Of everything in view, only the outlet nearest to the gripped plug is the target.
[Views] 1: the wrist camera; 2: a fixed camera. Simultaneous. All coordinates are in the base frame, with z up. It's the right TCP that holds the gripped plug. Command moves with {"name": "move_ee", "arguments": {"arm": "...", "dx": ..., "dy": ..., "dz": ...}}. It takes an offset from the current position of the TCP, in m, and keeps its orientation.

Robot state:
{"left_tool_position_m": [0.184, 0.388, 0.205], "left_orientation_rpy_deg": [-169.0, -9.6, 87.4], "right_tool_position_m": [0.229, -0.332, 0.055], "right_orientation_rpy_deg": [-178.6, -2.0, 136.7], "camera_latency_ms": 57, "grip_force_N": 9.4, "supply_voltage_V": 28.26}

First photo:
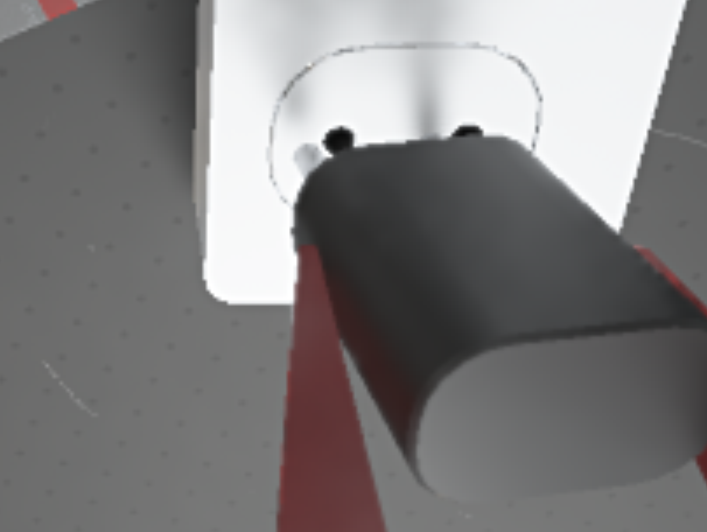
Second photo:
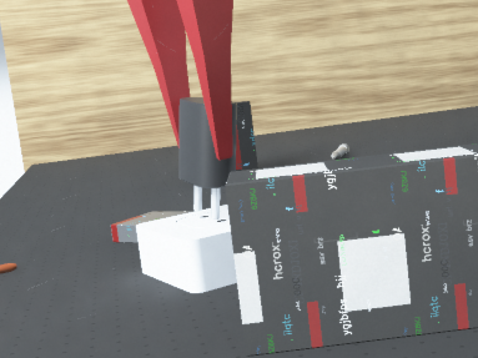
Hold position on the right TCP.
{"name": "move_ee", "arguments": {"arm": "right", "dx": 0.000, "dy": 0.000, "dz": 0.000}}
